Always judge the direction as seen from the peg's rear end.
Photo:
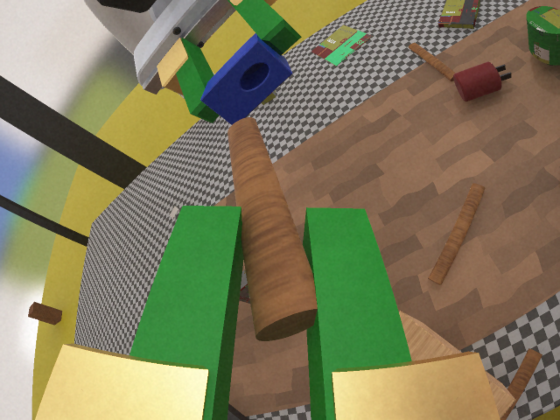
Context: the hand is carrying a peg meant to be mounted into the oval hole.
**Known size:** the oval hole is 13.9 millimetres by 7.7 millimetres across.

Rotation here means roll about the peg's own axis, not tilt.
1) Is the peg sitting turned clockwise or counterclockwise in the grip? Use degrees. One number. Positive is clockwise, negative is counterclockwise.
-28
